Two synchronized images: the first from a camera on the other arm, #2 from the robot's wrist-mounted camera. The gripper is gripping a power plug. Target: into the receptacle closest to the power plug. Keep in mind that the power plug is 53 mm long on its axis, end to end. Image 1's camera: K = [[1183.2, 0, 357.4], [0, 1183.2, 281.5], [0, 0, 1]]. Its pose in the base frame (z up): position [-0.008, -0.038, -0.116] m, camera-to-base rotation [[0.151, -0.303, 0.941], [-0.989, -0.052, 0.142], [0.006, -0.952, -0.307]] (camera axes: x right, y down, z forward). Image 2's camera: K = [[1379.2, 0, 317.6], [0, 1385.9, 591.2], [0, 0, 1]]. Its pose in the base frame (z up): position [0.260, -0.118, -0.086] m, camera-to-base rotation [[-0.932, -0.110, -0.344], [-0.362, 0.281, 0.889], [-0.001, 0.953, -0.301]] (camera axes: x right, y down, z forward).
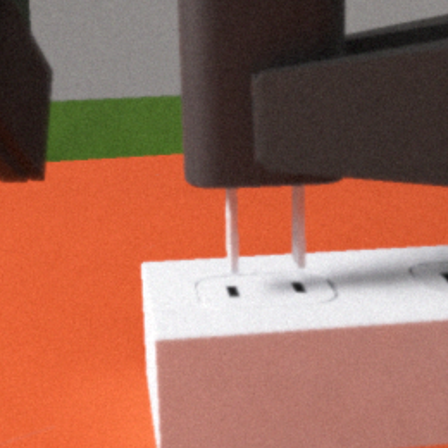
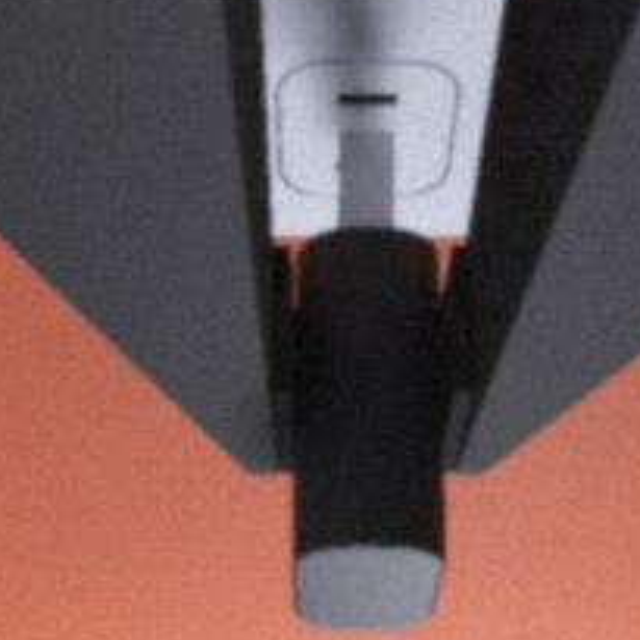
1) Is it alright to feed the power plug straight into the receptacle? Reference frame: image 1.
Yes. It's lined up and straight, so slide it straight in.
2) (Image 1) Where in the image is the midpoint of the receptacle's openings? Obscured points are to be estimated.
(265, 289)
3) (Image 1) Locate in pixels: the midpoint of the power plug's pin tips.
(266, 266)
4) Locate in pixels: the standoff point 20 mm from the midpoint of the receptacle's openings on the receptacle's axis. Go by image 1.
(263, 188)
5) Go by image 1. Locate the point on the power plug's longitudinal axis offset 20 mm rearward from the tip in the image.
(264, 164)
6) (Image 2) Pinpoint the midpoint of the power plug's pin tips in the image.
(364, 165)
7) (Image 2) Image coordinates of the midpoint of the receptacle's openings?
(365, 134)
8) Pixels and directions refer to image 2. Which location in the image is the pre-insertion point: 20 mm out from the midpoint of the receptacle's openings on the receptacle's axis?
(367, 283)
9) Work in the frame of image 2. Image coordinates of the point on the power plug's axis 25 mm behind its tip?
(365, 356)
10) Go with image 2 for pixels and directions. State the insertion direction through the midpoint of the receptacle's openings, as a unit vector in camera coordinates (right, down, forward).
[0.00, -0.95, 0.30]
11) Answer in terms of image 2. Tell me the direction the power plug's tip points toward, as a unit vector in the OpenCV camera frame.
[0.01, -0.95, 0.30]
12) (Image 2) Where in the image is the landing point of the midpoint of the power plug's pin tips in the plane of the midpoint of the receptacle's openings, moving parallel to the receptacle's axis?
(364, 133)
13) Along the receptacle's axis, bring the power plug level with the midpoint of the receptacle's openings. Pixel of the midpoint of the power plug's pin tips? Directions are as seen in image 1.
(266, 289)
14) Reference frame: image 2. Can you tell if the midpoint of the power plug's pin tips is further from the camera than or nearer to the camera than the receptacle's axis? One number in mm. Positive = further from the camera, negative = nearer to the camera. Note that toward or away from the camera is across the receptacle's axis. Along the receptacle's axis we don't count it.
-0.2
